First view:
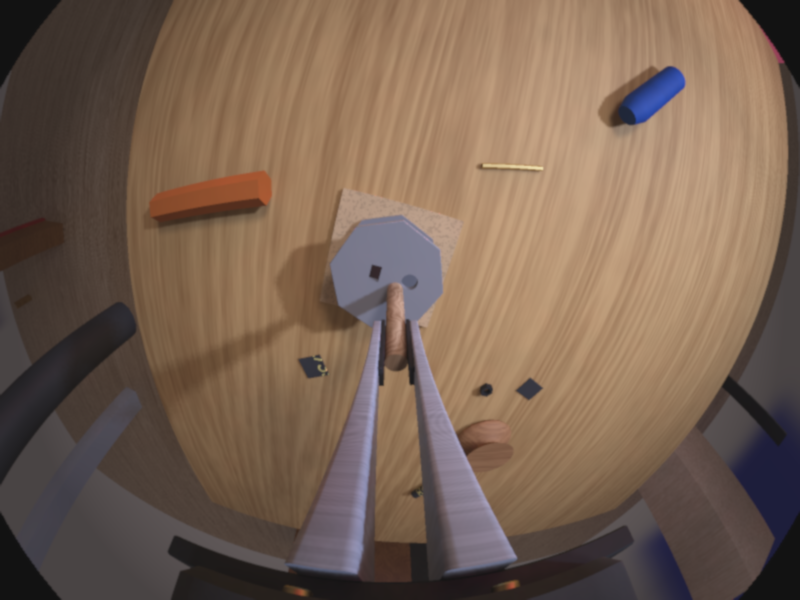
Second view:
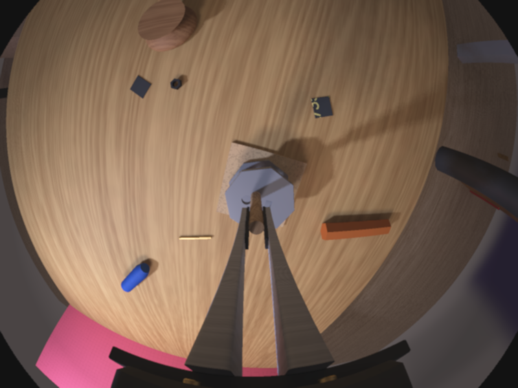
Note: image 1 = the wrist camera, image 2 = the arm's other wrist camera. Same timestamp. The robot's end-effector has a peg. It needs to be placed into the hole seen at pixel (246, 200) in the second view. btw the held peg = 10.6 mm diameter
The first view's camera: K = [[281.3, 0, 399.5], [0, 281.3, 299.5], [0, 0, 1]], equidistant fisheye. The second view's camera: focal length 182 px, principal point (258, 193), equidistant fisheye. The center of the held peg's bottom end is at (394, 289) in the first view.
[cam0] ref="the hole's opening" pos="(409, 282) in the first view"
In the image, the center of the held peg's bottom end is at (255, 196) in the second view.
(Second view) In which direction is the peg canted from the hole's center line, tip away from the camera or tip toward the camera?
away
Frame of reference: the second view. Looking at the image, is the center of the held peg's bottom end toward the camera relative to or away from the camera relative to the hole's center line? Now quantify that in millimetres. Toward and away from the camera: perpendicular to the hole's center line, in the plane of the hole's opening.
toward, 5.3 mm
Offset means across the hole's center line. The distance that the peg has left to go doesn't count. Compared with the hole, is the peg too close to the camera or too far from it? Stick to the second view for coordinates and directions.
Too close
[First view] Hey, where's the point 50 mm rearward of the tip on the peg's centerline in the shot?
(395, 334)
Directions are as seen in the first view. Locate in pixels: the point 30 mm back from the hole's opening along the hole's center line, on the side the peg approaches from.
(412, 300)
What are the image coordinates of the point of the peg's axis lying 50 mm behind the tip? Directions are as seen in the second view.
(256, 215)
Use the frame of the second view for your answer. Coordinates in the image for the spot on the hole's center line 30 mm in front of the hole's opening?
(245, 213)
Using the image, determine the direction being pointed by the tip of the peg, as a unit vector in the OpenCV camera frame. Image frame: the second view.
[-0.02, -0.29, 0.96]
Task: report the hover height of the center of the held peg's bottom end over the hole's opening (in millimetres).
0.7 mm
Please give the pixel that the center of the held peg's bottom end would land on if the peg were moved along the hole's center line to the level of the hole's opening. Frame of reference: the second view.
(255, 195)
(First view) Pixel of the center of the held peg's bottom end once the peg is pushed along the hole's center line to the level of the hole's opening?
(394, 289)
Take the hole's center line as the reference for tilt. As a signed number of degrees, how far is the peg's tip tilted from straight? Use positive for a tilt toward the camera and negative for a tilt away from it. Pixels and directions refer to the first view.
+6°
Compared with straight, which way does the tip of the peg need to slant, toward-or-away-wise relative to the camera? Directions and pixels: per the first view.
Away from the camera
